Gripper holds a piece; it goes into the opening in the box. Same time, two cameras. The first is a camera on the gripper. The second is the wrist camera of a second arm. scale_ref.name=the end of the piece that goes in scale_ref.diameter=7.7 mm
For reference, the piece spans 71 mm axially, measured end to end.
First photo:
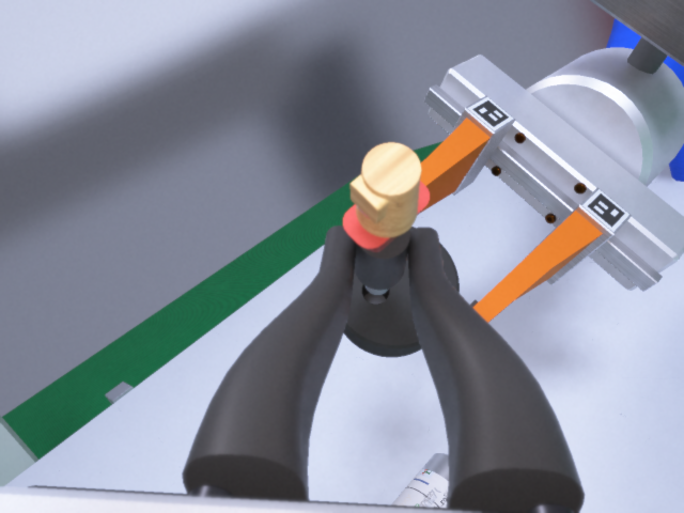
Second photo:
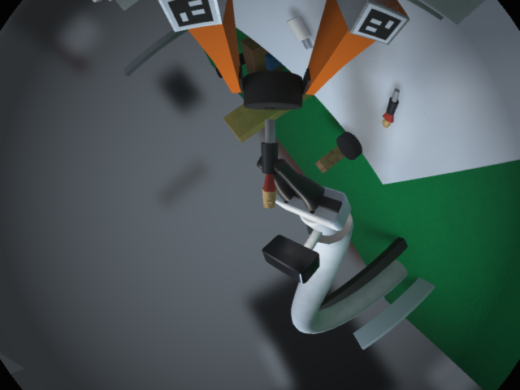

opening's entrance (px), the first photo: (375, 290)
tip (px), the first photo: (377, 283)
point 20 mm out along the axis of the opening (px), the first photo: (377, 272)
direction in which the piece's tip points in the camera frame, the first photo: [0.03, 0.30, 0.95]
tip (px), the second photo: (269, 119)
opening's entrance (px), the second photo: (269, 108)
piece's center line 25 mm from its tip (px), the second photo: (269, 151)
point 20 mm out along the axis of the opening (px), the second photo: (269, 134)
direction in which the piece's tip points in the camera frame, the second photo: [-0.01, -0.94, -0.35]
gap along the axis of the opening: 9 mm
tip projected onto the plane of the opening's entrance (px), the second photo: (269, 108)
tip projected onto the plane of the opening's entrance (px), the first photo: (376, 290)

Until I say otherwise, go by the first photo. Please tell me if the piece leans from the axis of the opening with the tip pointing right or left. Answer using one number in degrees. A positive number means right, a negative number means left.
0

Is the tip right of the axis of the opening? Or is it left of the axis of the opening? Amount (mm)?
0 mm

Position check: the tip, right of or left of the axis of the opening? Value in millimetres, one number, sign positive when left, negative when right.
0

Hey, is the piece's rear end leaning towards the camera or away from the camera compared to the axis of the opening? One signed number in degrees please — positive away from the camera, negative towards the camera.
-1

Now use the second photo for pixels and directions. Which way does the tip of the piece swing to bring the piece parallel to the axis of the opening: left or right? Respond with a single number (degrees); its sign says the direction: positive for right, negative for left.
0
